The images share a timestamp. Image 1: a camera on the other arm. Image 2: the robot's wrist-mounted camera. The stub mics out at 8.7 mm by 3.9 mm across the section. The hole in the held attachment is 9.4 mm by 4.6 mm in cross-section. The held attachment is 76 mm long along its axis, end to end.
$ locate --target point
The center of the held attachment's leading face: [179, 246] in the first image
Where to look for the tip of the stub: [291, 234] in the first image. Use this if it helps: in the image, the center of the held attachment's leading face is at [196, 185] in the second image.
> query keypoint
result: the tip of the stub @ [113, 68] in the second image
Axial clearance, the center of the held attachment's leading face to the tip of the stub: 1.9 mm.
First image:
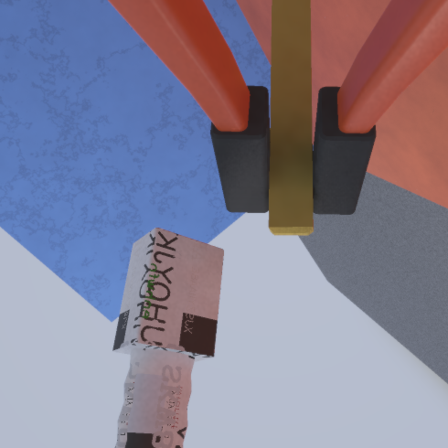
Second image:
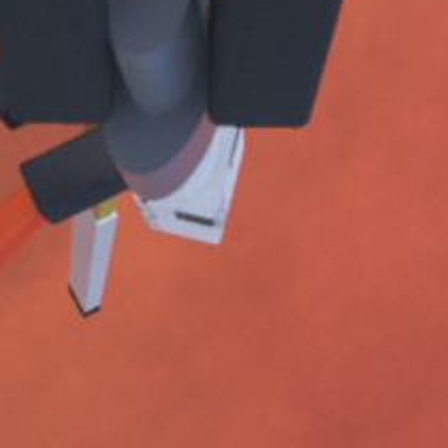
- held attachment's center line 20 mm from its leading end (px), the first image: [164, 346]
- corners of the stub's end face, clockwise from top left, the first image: [273, 233], [308, 232], [308, 235], [274, 235]
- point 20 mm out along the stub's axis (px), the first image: [291, 339]
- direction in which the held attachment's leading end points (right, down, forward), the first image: [0.04, -0.89, 0.46]
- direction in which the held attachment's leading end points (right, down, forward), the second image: [0.13, 0.25, 0.96]
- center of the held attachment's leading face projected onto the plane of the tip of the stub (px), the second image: [194, 189]
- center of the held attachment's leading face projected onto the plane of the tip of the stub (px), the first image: [179, 237]
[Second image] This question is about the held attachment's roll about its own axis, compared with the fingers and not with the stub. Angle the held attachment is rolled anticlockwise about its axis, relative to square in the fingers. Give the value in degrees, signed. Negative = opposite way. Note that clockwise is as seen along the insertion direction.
-14
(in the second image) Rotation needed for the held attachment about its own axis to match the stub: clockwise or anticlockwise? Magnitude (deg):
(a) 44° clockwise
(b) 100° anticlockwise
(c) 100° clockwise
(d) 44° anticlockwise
d
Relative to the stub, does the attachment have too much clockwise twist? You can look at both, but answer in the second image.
Yes.
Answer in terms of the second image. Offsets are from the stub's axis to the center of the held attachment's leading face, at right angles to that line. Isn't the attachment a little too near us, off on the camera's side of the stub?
Yes
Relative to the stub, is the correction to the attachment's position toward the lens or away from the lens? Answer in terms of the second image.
Away from the lens
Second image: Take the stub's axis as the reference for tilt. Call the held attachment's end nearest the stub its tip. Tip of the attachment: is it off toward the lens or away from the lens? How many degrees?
Away from the lens, 8°
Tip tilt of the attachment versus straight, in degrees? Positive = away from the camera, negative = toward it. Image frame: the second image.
+8°
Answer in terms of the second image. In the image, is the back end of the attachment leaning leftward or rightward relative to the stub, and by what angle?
Leftward, 8°
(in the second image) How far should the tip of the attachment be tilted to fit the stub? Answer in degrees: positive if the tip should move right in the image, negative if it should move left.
-8°
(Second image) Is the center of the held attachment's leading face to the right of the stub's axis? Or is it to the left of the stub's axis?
right
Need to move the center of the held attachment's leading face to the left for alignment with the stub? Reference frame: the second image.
yes
